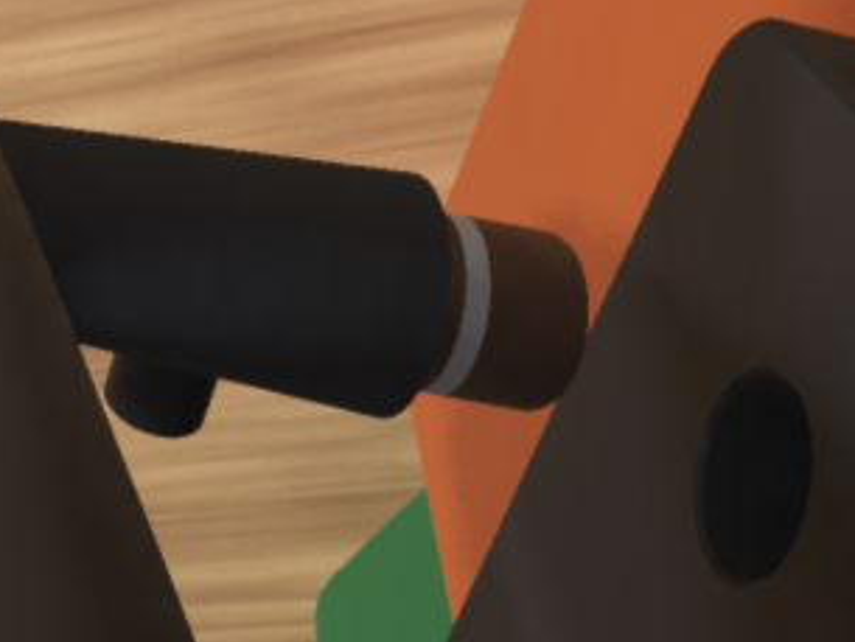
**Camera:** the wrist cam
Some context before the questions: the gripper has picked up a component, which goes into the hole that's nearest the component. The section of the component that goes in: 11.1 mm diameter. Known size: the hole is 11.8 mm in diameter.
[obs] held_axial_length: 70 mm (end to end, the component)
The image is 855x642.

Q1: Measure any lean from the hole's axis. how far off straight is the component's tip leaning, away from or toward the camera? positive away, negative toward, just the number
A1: +9°
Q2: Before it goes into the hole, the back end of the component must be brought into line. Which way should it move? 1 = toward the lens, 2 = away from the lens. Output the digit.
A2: 2
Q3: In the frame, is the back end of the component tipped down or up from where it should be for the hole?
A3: down
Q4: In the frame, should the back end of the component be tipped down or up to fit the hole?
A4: up
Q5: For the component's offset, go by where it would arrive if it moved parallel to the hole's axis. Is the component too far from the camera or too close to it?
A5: Too far from the camera, by 5 mm.
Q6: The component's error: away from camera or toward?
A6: Away from the camera.
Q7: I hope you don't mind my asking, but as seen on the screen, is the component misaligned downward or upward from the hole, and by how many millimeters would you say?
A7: Upward, 6 mm
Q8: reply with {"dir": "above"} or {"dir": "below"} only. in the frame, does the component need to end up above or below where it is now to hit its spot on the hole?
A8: {"dir": "below"}
